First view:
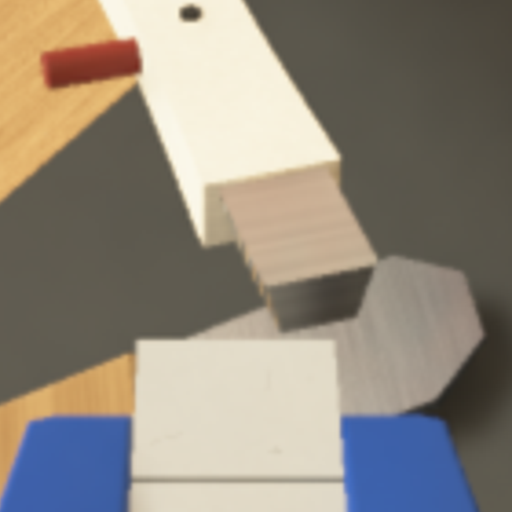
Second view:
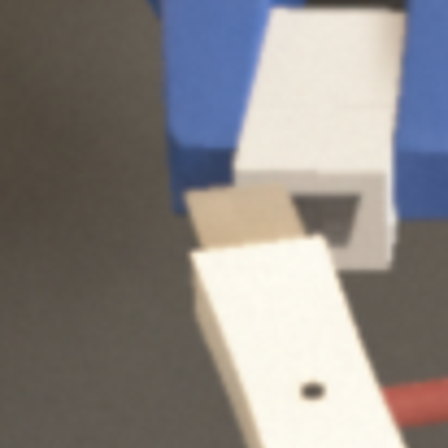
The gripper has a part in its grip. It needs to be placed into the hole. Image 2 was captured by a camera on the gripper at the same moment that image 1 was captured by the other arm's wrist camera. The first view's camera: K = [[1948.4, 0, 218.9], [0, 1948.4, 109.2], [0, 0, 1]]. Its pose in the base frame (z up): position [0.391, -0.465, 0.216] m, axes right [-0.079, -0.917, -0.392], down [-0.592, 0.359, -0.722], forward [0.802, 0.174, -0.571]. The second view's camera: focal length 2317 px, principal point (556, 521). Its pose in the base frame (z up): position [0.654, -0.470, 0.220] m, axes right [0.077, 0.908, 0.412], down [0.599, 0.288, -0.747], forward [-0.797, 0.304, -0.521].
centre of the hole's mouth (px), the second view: (312, 220)
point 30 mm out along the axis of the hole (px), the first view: (233, 116)
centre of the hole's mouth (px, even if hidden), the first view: (235, 392)
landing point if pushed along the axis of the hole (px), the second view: (242, 182)

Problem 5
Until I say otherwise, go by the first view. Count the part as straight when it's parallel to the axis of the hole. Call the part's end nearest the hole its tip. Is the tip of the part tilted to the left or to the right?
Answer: The tip is tilted to the right.

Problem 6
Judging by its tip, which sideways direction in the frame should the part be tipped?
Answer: Left
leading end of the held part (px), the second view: (235, 212)
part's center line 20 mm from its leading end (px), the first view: (233, 127)
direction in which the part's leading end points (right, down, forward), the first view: [0.29, 0.57, -0.77]
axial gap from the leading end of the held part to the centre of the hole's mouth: 5 mm
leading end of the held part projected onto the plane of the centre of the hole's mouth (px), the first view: (324, 354)
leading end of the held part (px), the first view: (320, 300)

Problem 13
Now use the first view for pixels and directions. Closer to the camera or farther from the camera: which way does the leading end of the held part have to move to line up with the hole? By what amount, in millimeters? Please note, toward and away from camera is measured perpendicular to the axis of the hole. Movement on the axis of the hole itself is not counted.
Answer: 3 mm farther

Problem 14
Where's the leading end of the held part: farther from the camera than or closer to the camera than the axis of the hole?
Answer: closer
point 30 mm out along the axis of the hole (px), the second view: (277, 418)
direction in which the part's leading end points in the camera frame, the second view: [-0.28, -0.58, 0.77]
